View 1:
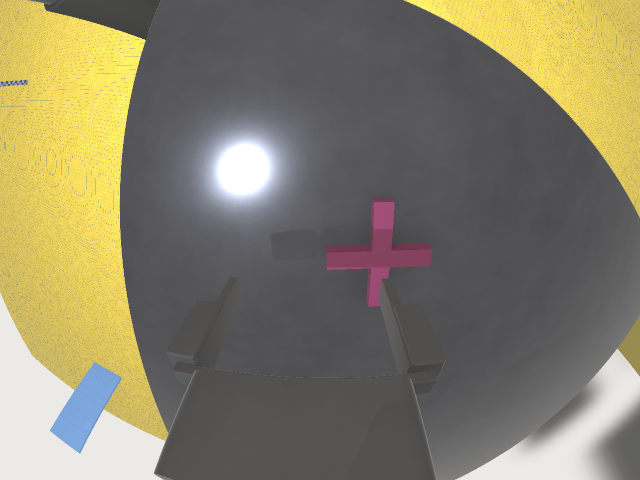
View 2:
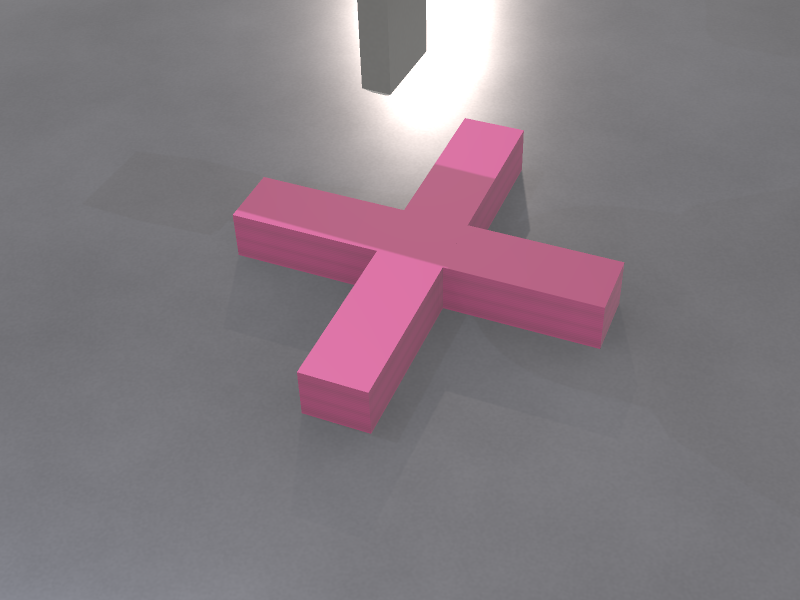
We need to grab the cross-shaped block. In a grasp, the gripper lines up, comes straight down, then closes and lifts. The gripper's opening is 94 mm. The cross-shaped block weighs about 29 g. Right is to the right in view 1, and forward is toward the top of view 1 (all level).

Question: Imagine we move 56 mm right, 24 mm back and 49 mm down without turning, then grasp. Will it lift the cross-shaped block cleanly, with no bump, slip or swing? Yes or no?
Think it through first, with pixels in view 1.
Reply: Open fingertips: [323, 279] and [425, 277]
Their height above the table: 3 mm
Way in: clear.
The fingers overlap it by 9 mm from their tips.
Width at the pads: 15 mm
Once gripped, the pads press on it head-on.
Weight: about 29 g
Center of mass: [379, 256], 24 mm horizontally from the middle of where it's gripped
The pads can hold that.
Answer: Yes
